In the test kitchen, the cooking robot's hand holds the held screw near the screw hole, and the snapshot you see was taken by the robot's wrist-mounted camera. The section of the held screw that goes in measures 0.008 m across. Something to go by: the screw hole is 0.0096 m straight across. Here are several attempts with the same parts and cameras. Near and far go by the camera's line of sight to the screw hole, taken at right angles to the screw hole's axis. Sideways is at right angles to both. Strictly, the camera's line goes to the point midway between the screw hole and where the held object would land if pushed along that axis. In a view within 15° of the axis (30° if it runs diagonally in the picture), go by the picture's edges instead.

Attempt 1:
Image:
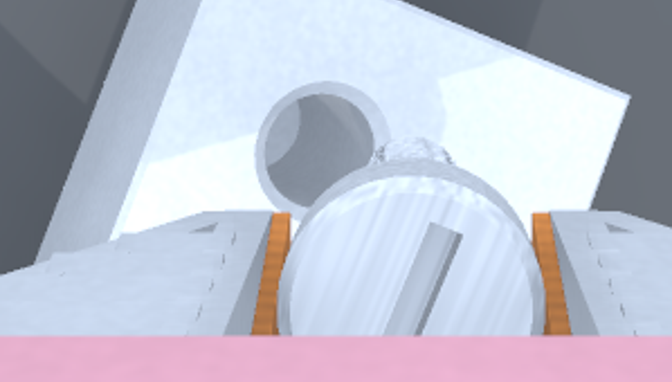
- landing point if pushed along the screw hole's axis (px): (389, 173)

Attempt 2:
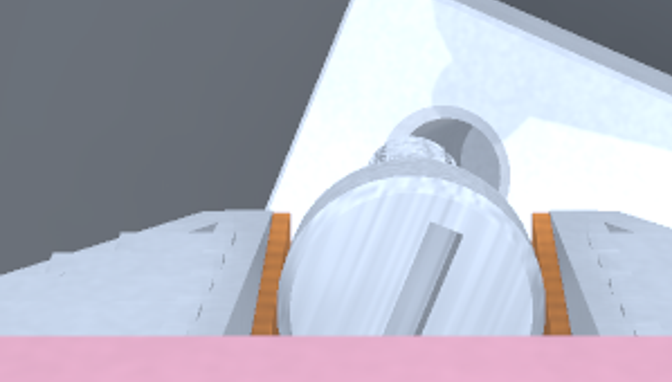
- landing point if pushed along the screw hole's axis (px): (443, 175)

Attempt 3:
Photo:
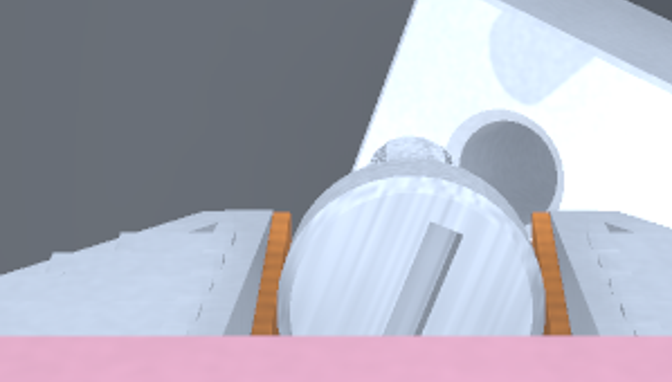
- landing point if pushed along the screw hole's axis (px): (484, 157)

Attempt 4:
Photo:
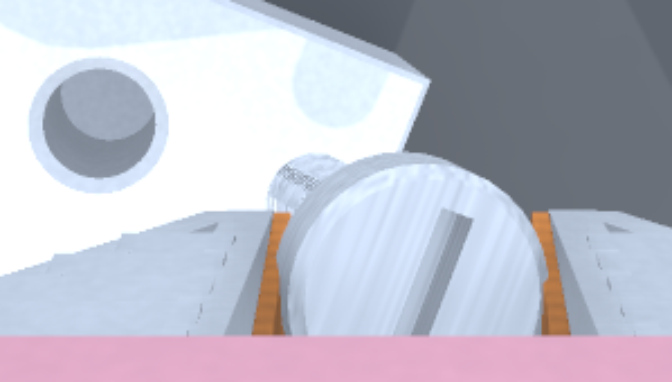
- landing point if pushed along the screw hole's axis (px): (302, 174)

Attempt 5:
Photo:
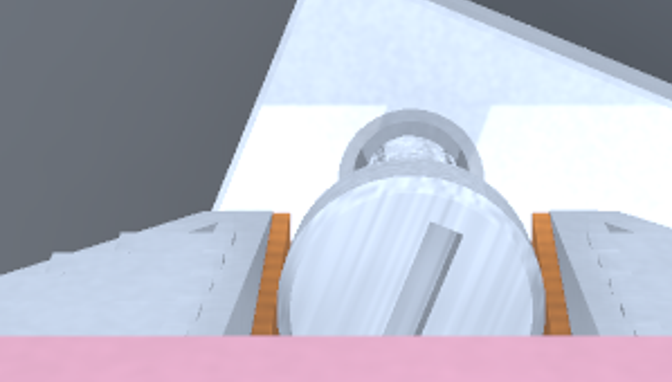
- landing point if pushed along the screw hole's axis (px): (411, 181)

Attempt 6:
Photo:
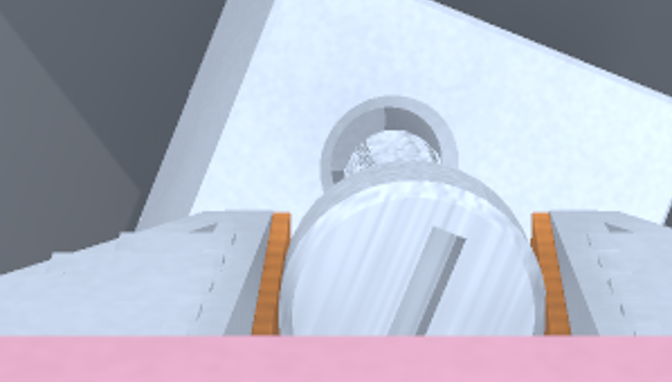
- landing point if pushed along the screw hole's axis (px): (382, 167)
